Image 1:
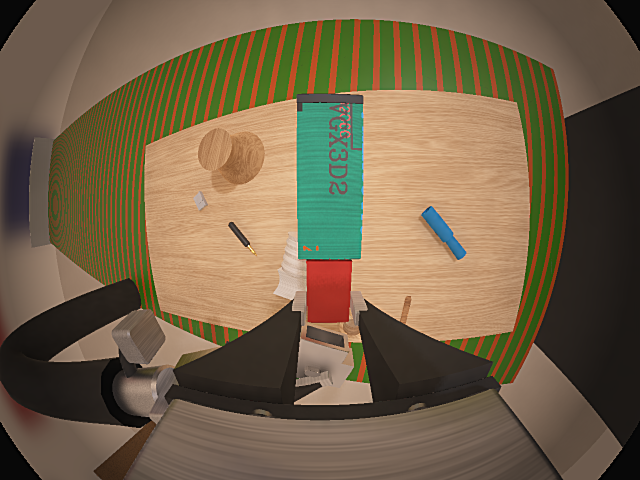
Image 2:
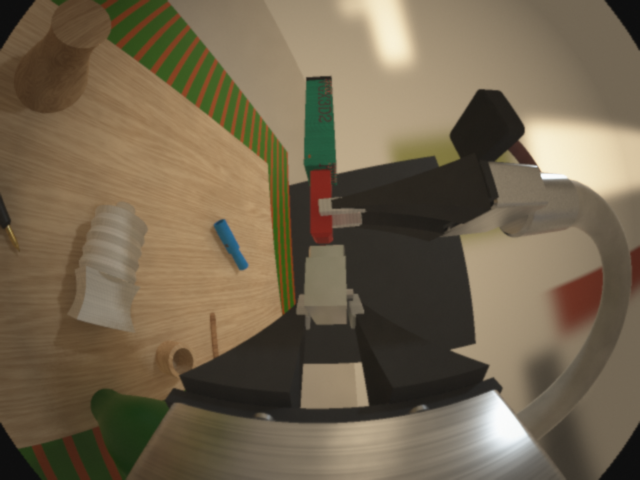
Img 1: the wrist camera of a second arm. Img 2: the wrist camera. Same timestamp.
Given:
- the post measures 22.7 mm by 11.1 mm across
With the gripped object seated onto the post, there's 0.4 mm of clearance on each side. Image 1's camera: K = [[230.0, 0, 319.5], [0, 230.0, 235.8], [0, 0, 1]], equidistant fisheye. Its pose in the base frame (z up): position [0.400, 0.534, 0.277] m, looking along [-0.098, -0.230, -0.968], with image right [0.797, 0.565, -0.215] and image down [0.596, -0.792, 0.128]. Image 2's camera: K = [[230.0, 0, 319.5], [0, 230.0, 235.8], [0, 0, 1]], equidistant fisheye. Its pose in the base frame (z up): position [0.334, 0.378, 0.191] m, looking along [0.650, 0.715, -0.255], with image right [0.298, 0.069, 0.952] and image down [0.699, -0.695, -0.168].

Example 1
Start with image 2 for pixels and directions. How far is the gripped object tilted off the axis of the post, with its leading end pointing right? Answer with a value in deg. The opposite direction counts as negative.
+1

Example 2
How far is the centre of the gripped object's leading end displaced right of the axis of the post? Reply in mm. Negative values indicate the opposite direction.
+3.3

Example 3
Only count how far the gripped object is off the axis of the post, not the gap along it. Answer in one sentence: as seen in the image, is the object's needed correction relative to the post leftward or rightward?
Its needed correction is leftward.

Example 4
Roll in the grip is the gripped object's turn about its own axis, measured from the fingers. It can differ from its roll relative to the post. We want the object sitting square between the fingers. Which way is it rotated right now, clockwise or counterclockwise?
Right now it's rotated counterclockwise, by 6°.

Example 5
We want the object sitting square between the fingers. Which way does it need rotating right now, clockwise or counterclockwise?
It needs rotating clockwise, by 6°.

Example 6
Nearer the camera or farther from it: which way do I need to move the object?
Farther from it.

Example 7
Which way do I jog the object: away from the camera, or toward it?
away

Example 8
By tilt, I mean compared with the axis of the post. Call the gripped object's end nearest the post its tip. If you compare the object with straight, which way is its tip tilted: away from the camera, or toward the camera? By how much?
Away from the camera, 20 degrees

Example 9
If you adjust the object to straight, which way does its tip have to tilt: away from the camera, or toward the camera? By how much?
Toward the camera, 20 degrees
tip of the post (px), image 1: [327, 319]
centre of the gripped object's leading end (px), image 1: [325, 336]
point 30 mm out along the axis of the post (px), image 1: [327, 356]
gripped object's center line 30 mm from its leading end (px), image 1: [309, 368]
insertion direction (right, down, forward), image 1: [0.00, -0.97, -0.23]
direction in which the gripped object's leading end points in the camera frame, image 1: [0.34, -0.91, -0.22]
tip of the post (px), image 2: [322, 240]
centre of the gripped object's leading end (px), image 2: [328, 258]
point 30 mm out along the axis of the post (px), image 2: [323, 294]
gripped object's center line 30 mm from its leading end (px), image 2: [328, 311]
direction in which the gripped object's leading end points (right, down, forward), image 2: [0.02, -0.85, 0.52]
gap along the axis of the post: 10.2 mm
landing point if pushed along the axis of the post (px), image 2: [328, 240]
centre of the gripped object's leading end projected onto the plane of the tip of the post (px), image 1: [325, 322]

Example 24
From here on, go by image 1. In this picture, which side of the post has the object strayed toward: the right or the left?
It has strayed toward the left.

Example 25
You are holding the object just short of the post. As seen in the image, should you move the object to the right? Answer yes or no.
Yes
